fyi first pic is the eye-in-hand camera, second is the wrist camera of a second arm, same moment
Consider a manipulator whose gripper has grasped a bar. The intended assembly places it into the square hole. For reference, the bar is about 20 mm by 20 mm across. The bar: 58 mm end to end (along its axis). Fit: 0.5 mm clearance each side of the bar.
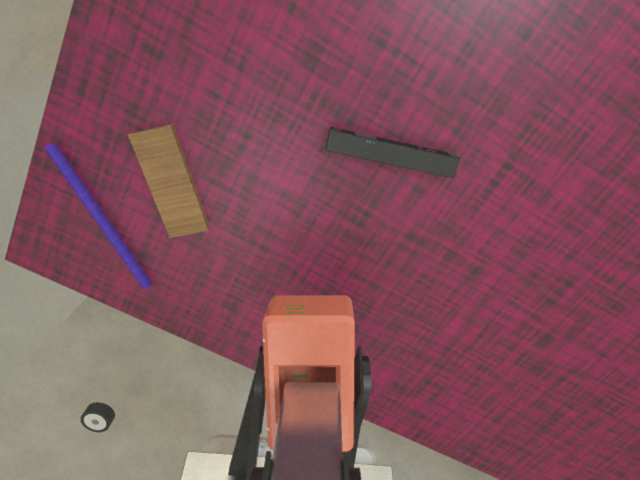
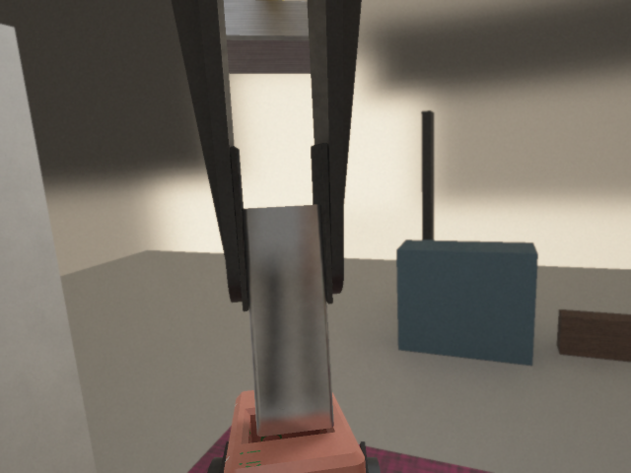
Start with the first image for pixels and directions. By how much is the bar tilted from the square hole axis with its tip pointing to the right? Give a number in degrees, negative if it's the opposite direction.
0
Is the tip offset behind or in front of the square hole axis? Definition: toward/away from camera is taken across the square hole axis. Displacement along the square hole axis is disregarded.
Behind
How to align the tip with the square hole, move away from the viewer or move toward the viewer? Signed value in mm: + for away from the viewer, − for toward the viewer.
-3.0
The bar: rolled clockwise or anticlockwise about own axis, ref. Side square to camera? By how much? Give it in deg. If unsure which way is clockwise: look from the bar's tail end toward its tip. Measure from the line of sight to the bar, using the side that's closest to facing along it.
Anticlockwise, 4°
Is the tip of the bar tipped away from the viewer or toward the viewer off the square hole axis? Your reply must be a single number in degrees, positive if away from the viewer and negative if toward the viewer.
-3
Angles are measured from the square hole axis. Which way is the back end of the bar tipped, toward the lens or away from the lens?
Away from the lens
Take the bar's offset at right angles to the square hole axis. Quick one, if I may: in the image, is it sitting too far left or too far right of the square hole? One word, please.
right
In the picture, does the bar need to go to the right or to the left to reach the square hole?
It needs to go to the left.
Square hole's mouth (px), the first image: (307, 394)
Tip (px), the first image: (312, 406)
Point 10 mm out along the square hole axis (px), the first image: (305, 411)
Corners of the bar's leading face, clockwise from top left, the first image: (284, 382), (340, 382), (340, 428), (286, 428)
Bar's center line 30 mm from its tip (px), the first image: (308, 470)
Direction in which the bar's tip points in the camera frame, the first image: [0.01, -0.29, 0.96]
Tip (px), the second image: (293, 415)
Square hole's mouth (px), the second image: (286, 419)
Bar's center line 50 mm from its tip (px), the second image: (282, 235)
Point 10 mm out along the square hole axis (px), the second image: (283, 384)
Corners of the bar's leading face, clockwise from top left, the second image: (257, 404), (323, 396), (335, 427), (256, 437)
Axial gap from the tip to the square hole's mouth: 2.2 mm
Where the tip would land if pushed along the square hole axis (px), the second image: (294, 423)
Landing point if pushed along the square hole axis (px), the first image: (312, 402)
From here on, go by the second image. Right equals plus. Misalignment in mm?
2.1 mm
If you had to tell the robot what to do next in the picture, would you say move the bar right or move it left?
I'd say move it left.
